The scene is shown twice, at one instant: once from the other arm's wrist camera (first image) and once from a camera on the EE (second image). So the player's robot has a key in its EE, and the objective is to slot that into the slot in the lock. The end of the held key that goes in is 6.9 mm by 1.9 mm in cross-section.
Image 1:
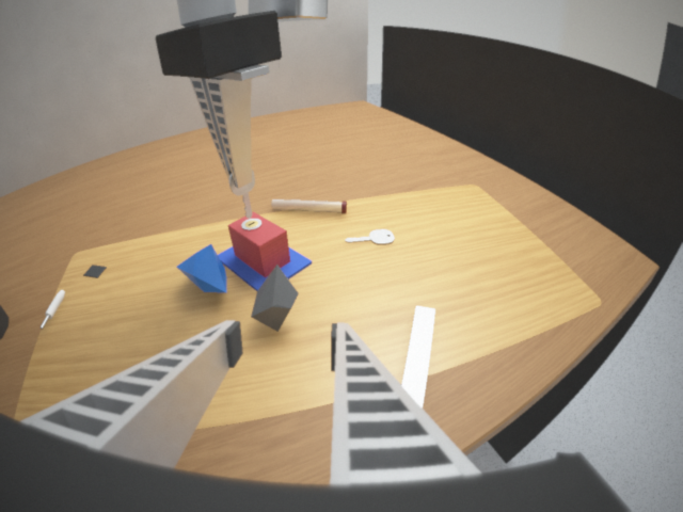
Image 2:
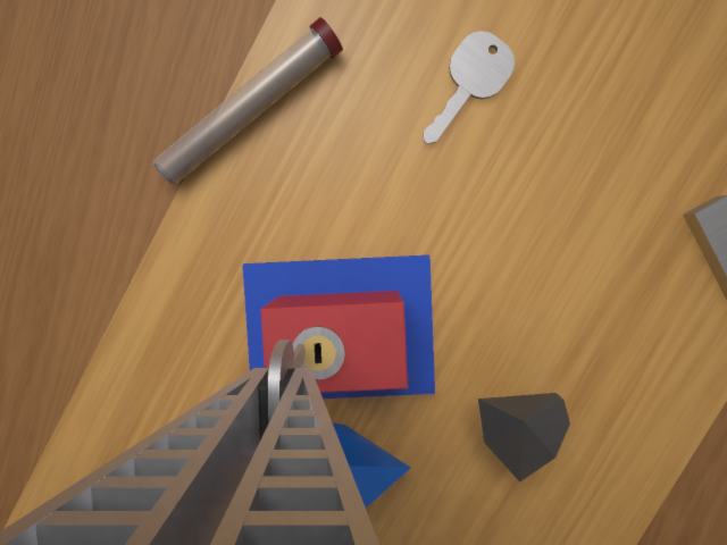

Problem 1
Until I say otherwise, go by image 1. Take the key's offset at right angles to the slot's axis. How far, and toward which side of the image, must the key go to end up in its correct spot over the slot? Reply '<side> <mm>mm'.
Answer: right 1.1mm
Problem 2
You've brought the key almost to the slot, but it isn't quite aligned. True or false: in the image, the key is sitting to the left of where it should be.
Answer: True
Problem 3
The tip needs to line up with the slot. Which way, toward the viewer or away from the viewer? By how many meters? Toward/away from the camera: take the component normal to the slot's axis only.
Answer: Toward, 0.0054 m
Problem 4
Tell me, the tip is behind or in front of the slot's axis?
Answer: Behind
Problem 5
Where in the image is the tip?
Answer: [249, 218]
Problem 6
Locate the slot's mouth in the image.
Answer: [251, 223]
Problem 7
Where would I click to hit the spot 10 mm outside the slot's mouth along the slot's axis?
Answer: [250, 214]
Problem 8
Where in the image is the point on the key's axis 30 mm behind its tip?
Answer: [244, 190]
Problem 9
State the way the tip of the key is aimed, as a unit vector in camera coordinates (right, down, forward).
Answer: [0.03, 0.78, 0.62]
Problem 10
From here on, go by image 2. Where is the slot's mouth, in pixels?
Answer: [318, 353]
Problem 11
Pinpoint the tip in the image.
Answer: [302, 351]
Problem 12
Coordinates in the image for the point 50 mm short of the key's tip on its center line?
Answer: [275, 401]
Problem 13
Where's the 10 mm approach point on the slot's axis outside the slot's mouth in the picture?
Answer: [315, 360]
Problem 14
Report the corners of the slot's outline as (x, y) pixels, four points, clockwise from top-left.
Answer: [313, 343], [321, 342], [322, 363], [315, 363]
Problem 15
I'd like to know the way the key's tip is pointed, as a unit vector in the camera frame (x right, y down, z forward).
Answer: [0.01, -0.09, 1.00]
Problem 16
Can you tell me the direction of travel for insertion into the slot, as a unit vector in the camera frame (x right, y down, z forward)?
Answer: [0.00, -0.08, 1.00]
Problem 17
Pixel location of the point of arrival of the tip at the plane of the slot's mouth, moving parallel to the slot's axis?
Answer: [303, 349]
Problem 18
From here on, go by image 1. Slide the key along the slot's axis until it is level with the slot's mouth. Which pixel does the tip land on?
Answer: [249, 221]
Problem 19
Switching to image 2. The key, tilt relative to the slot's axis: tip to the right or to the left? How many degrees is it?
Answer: 0°
